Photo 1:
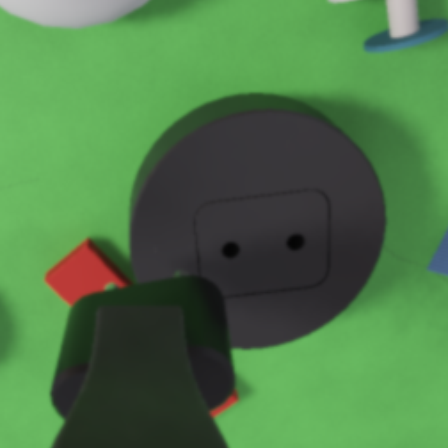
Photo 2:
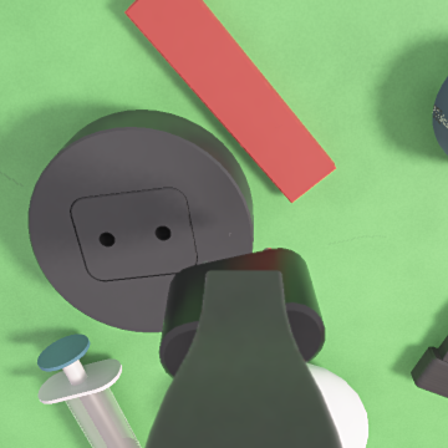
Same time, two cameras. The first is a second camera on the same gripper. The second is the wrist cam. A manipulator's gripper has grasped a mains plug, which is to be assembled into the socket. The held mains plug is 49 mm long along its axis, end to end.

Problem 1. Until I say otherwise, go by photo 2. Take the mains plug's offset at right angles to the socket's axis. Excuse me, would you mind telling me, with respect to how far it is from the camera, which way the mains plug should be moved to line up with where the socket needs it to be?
Farther from the camera
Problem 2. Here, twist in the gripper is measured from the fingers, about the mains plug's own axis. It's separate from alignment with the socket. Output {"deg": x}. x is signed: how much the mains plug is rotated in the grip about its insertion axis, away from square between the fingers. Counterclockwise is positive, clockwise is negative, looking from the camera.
{"deg": 13}
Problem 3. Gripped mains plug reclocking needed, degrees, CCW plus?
-13°
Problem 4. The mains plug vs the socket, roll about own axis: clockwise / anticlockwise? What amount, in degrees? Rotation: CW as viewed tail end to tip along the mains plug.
5° anticlockwise
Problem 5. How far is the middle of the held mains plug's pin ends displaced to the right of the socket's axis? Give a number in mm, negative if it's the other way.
33.0
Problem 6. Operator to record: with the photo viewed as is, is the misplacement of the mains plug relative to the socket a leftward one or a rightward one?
Rightward
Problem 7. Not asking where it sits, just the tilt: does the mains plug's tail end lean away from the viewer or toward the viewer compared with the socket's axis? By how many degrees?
3° toward
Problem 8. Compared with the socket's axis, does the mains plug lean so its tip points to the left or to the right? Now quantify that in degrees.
2° left
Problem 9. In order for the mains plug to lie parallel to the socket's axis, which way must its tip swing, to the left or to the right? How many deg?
2° right
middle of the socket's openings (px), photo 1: (263, 246)
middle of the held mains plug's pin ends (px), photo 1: (147, 282)
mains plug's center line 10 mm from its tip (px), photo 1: (146, 301)
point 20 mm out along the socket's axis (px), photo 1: (275, 275)
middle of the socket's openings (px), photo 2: (135, 236)
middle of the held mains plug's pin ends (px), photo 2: (237, 260)
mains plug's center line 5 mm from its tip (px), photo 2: (237, 267)
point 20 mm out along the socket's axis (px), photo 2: (124, 264)
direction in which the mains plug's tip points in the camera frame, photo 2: [-0.03, -0.47, 0.88]
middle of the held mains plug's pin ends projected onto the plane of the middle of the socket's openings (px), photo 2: (238, 231)
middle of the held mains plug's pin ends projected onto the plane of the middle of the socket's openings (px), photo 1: (145, 252)
